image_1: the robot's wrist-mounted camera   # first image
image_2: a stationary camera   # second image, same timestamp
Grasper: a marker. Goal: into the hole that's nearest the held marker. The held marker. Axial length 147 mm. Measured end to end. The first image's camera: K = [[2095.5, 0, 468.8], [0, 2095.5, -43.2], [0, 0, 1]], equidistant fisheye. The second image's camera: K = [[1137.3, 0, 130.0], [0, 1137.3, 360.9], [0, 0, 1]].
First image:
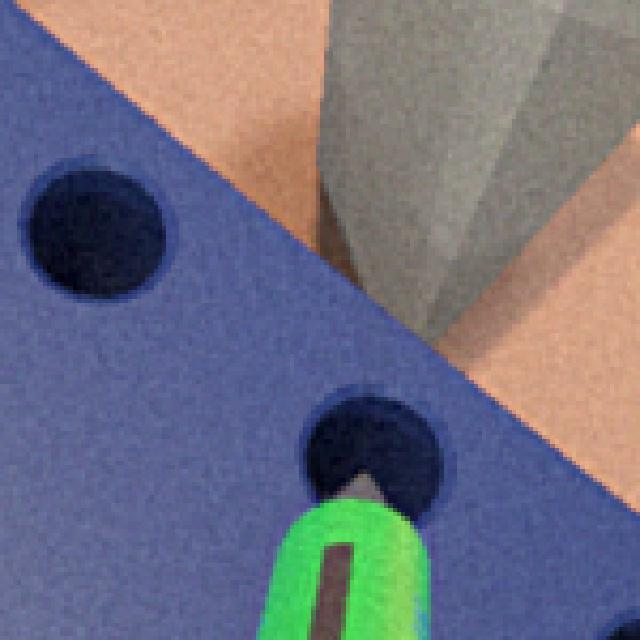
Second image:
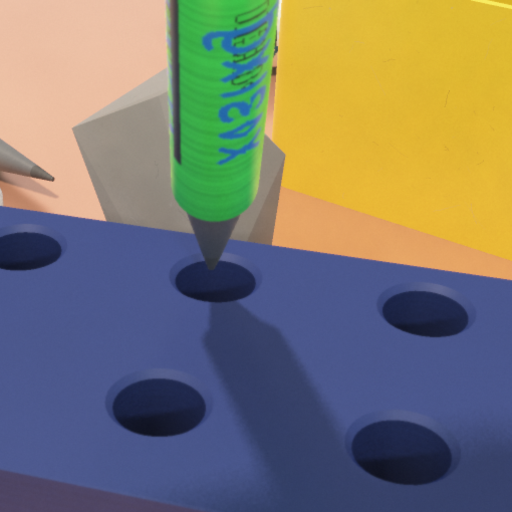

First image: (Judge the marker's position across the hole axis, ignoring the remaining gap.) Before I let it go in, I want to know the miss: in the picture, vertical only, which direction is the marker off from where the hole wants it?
Down
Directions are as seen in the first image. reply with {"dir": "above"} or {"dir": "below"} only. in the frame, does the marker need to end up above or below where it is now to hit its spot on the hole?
{"dir": "above"}
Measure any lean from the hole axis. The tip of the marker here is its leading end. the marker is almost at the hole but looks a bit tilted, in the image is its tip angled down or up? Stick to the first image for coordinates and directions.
its tip is angled up.
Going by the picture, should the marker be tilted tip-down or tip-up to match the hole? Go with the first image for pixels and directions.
tip-down
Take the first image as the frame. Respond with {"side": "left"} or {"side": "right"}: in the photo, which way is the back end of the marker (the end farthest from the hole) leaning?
{"side": "left"}
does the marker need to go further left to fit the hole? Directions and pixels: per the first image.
no
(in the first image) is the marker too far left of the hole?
yes
